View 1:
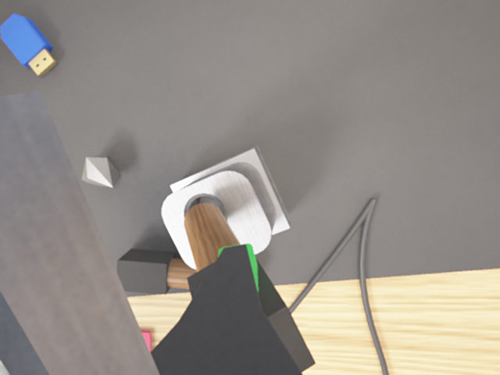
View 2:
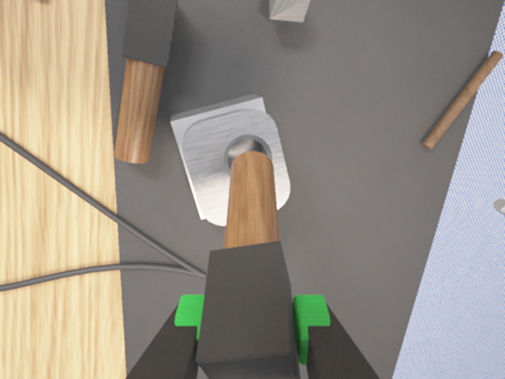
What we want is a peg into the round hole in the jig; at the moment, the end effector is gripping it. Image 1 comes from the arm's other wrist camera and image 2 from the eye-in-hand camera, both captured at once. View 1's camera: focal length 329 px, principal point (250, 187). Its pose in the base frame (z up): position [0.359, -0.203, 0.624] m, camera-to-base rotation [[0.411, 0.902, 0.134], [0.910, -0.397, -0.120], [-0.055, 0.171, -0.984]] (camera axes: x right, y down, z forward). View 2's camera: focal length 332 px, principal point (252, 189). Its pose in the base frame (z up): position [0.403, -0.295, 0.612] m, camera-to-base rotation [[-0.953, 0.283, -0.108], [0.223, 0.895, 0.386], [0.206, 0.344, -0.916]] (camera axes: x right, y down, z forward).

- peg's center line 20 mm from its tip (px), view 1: (211, 240)
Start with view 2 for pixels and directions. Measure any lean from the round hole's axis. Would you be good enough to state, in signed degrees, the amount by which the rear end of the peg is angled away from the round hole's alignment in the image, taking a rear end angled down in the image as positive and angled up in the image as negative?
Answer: +26°
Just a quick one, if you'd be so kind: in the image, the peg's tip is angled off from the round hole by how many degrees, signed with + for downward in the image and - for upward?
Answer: -26°
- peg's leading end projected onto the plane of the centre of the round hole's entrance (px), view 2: (248, 165)
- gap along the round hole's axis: 10.9 mm
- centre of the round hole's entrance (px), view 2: (248, 159)
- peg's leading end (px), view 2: (252, 169)
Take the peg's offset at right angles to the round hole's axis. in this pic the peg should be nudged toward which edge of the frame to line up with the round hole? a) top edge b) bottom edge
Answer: a
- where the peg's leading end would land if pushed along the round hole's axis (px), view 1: (210, 214)
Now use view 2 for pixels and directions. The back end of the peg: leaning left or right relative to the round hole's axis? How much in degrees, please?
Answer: 9° left
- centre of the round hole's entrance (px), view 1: (205, 215)
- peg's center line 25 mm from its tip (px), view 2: (252, 208)
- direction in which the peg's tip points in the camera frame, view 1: [-0.30, -0.29, 0.91]
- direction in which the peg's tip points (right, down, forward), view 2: [0.00, -0.63, 0.78]
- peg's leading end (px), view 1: (203, 221)
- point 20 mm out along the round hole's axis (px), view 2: (256, 166)
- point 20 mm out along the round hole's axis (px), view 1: (191, 228)
